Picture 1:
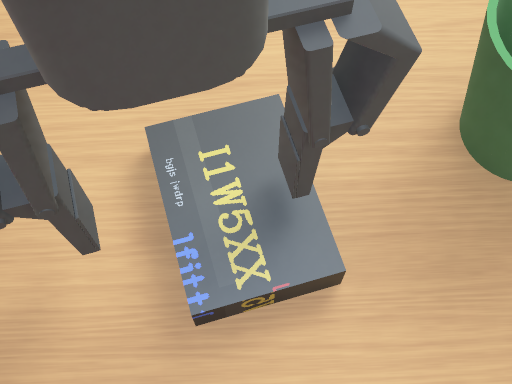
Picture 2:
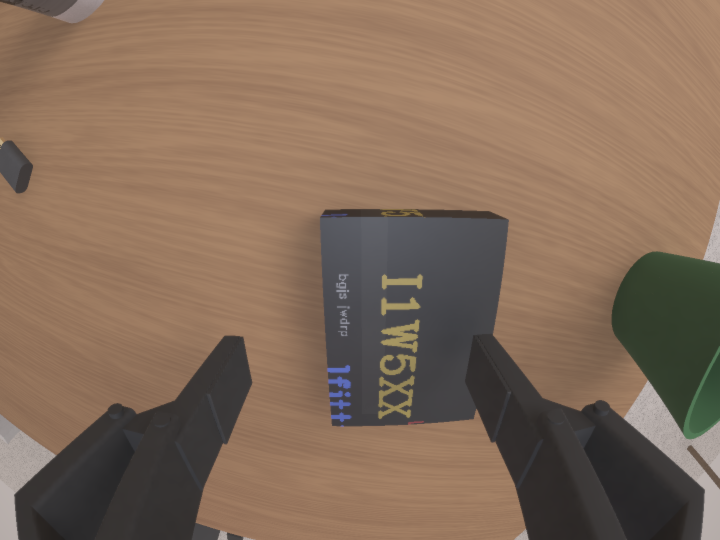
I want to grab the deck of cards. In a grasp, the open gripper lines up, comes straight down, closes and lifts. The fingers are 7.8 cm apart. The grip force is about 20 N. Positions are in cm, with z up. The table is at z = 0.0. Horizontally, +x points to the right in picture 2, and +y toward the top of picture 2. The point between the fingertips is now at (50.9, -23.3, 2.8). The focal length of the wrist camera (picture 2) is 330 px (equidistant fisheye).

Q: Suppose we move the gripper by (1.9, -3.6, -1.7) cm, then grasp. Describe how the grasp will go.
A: It's held firmly, and lifts cleanly.

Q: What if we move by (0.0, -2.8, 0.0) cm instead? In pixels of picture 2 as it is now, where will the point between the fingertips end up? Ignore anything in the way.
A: (358, 421)

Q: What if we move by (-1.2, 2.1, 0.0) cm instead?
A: (319, 308)

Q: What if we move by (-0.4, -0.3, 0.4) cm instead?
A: (347, 378)

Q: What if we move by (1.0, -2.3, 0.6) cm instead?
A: (385, 420)

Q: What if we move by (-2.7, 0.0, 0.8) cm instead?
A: (274, 375)
